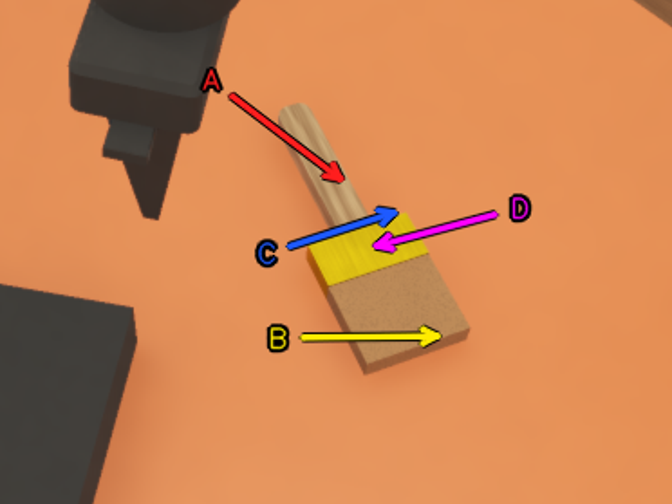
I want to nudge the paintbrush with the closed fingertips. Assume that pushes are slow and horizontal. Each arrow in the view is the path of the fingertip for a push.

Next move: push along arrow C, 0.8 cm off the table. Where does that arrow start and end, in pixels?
From (289, 246) to (393, 212)

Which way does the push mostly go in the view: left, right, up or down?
right

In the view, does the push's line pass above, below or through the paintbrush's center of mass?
Above it

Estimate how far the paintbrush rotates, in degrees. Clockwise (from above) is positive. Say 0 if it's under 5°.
34
